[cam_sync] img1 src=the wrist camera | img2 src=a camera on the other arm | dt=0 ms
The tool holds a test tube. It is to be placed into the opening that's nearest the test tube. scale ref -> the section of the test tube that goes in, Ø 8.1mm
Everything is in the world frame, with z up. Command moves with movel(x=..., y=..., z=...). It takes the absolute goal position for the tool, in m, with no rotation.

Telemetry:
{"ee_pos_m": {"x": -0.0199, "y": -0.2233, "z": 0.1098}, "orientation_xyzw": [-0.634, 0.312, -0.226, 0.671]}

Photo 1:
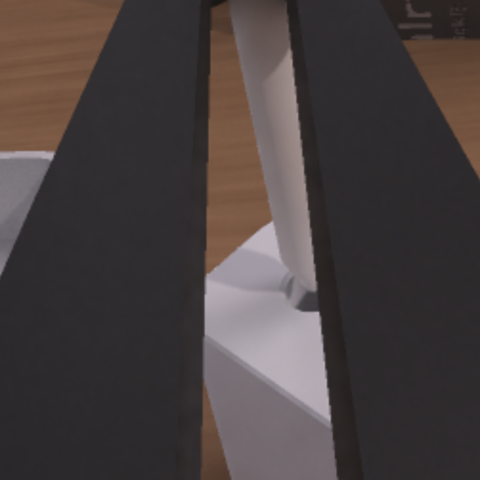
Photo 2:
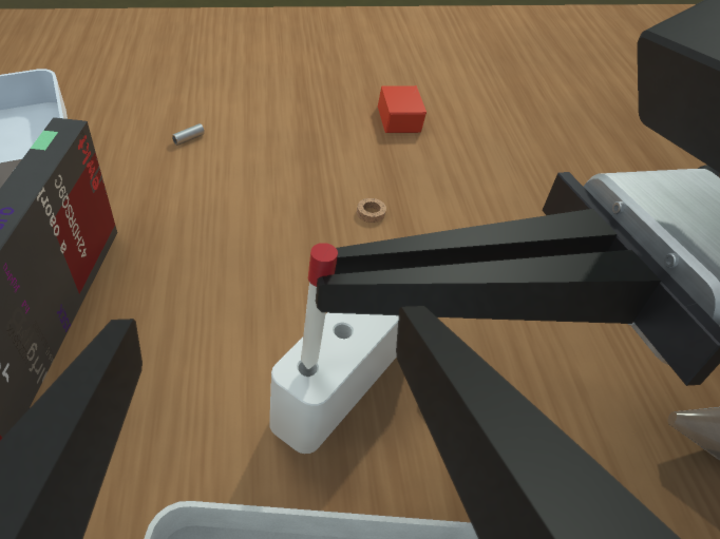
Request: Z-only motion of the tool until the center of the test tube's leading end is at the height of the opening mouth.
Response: movel(x=-0.0199, y=-0.2233, z=0.1097)
